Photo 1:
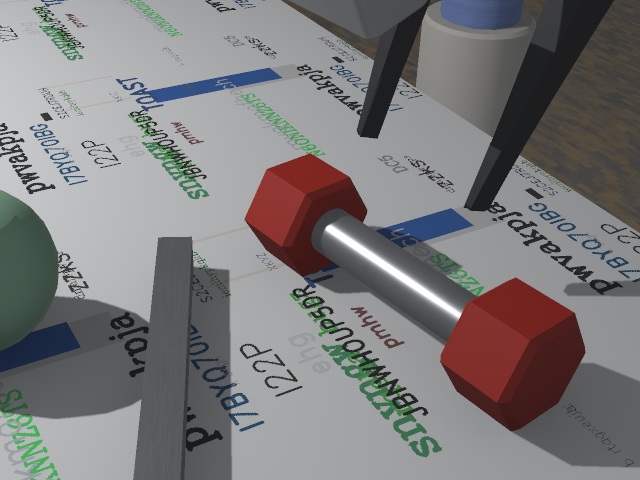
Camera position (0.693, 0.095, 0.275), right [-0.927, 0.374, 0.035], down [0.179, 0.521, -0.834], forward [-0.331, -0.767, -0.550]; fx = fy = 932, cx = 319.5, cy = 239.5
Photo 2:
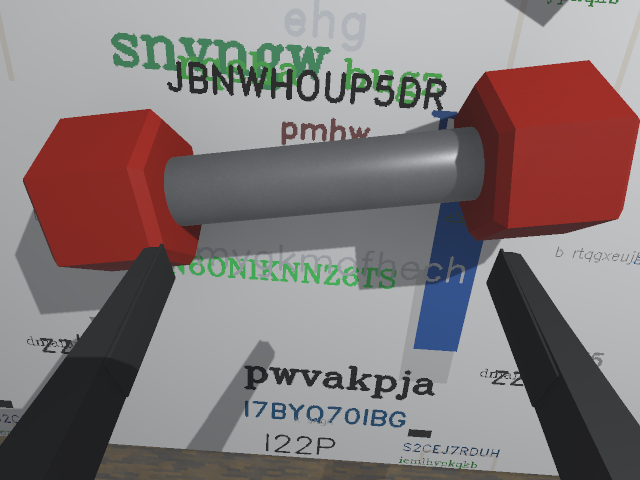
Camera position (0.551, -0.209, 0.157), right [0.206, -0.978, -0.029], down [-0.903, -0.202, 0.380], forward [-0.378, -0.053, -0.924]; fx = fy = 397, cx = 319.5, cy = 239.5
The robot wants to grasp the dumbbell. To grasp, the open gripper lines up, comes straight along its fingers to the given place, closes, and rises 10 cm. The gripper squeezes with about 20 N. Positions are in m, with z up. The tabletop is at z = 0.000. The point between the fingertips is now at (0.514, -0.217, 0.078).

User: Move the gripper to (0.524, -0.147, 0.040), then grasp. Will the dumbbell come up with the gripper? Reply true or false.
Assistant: false
